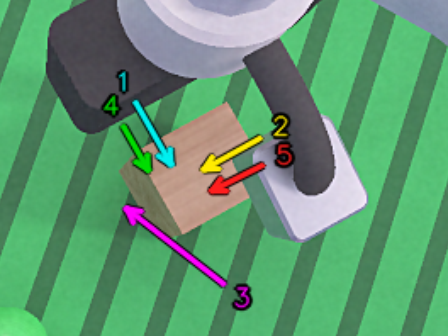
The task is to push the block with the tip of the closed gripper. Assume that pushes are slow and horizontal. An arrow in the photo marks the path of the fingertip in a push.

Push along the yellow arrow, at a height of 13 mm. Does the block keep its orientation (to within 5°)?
Yes
